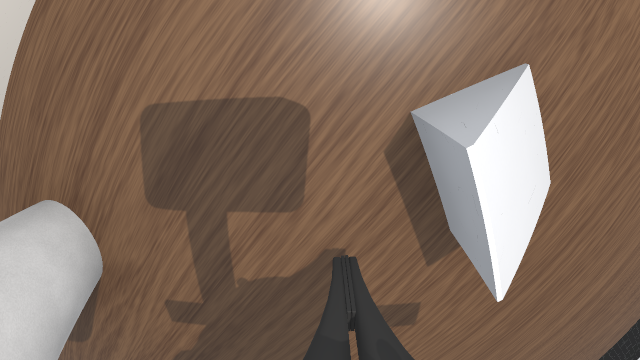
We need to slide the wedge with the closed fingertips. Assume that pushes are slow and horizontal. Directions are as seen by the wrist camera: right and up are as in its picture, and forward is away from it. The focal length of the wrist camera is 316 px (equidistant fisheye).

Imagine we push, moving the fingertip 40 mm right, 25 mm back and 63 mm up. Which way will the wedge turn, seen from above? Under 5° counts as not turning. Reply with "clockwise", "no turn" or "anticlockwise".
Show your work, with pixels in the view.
The push goes from [344, 264] to [462, 99].
In the view, it goes mostly up.
The center of mass is at [493, 171]. Projected to the push's height, it's at [488, 167].
The push's line passes left of the center of mass.
Pushing up, left of the center of mass, turns it clockwise.
Answer: clockwise
